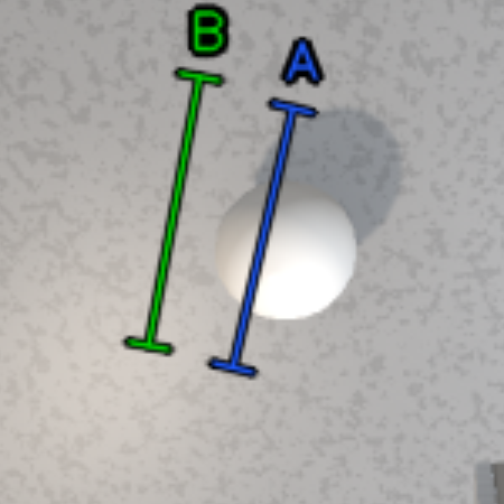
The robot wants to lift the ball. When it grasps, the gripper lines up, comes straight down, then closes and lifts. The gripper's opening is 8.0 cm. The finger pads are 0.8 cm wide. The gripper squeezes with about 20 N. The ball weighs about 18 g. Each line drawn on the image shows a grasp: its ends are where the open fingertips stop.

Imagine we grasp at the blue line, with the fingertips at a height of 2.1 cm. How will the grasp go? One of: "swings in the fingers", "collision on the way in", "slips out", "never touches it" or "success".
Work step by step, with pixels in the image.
Open fingertips: [232, 367] and [293, 108]
Way in: clear.
The fingers overlap it by 1.7 cm from their tips.
Width at the pads: 3.7 cm
Once gripped, the pads press on it about 15° from head-on.
Weight: about 18 g
Center of mass: [286, 249], 0.7 cm horizontally from the middle of where it's gripped
The pads can hold that.
Answer: success
